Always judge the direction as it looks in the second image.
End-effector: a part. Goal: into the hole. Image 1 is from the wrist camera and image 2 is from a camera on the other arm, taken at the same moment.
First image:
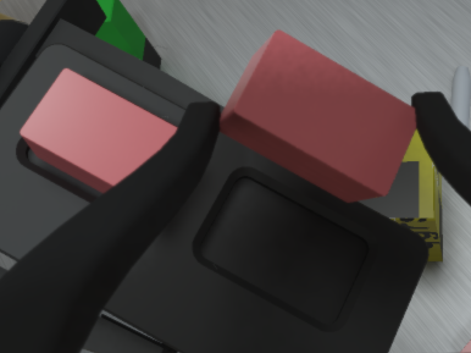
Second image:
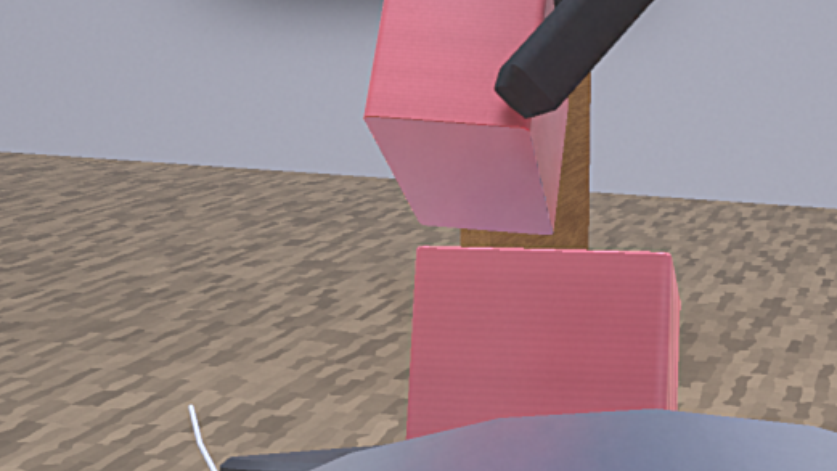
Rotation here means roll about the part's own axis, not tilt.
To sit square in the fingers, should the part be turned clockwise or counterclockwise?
clockwise
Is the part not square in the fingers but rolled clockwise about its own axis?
no
